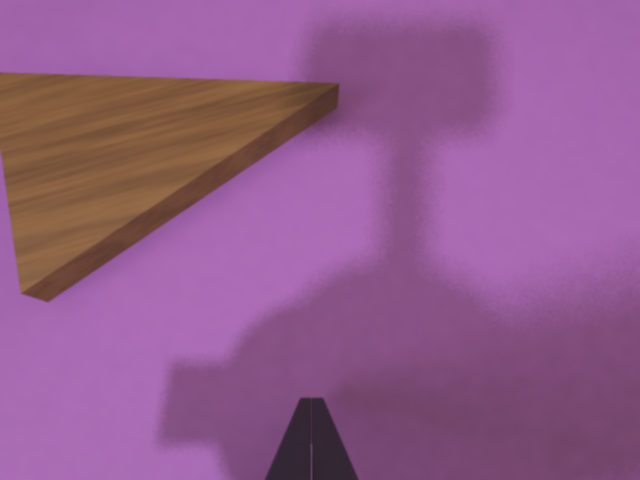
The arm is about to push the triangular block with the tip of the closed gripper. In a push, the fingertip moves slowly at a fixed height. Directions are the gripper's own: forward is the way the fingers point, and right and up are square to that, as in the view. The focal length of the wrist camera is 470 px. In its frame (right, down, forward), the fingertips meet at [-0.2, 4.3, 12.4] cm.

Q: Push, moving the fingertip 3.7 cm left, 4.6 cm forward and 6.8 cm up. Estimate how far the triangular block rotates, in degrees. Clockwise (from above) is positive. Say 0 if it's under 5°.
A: -23

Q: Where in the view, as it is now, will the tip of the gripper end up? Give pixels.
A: [194, 128]

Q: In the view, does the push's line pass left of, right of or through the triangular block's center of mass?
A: Right of it
